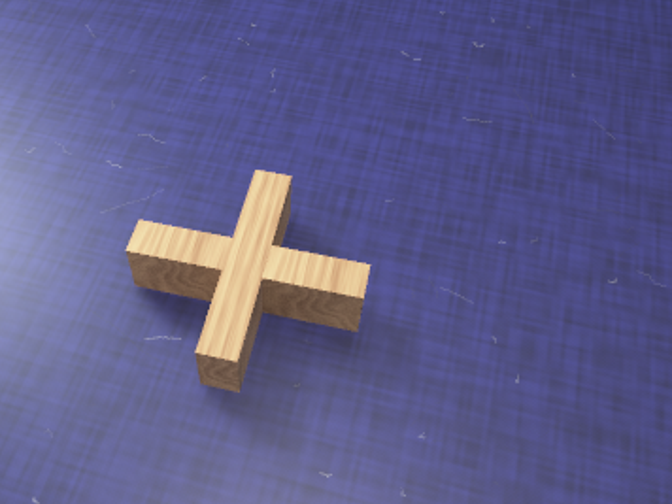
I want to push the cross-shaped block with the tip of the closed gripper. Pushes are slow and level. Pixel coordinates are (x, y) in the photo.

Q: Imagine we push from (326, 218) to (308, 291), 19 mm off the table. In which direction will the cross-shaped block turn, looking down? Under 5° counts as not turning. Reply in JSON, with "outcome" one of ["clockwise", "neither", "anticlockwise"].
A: {"outcome": "clockwise"}
